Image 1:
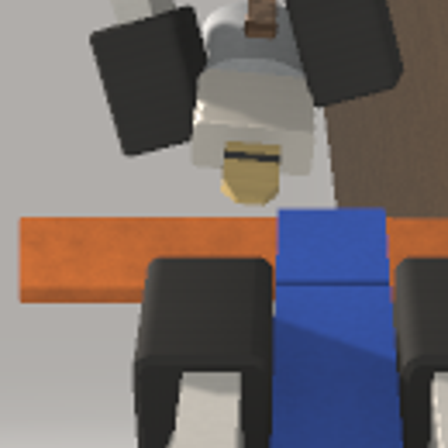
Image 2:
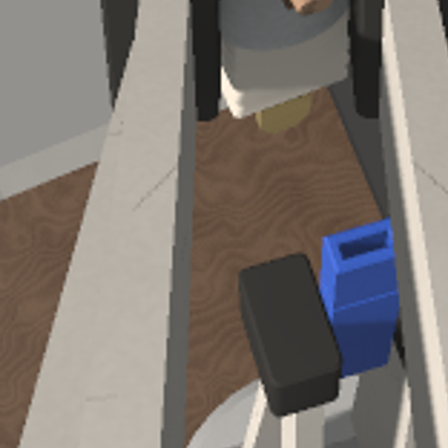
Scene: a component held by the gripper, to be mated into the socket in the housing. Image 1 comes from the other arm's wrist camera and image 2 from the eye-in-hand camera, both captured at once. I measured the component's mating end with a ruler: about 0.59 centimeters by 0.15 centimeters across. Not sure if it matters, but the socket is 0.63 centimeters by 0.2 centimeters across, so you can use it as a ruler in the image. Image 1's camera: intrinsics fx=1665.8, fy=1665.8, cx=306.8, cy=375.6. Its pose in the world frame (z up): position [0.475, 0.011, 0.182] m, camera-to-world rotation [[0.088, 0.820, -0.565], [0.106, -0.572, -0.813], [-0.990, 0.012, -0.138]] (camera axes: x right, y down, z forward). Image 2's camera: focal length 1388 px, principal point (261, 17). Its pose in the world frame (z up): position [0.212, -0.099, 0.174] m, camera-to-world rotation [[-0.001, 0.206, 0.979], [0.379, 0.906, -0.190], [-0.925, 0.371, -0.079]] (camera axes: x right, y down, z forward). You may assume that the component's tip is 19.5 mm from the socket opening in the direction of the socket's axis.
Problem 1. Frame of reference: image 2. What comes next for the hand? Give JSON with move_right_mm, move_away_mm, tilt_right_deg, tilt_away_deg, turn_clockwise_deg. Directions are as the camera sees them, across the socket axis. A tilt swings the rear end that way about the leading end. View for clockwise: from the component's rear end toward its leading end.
{"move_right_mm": 10.4, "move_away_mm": -4.7, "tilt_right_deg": 0, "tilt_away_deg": 0, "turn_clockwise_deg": 6}
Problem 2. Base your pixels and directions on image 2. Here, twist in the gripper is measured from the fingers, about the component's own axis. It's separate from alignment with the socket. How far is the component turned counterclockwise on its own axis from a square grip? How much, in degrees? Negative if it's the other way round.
+21.9
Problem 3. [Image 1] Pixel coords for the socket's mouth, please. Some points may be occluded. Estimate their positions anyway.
(331, 230)
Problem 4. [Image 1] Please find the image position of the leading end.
(249, 201)
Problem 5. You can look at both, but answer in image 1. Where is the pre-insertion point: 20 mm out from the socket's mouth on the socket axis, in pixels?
(328, 126)
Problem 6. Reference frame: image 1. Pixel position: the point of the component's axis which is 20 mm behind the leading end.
(254, 111)
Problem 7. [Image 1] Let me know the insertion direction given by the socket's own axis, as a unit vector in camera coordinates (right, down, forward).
[0.00, 0.59, -0.81]
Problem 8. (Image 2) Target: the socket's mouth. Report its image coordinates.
(366, 243)
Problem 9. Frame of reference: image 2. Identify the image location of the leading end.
(283, 127)
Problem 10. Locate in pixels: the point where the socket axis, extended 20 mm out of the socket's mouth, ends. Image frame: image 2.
(375, 170)
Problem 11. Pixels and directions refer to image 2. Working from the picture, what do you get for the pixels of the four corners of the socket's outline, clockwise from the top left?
(339, 243), (388, 229), (393, 243), (344, 258)
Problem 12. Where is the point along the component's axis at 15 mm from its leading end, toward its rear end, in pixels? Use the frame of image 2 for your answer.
(283, 58)
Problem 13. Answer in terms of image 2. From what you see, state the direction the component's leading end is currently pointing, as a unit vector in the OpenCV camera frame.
[0.01, 0.53, 0.85]
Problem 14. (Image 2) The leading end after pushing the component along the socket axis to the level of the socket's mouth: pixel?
(283, 201)
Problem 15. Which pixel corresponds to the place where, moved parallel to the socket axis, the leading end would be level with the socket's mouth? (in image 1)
(243, 308)
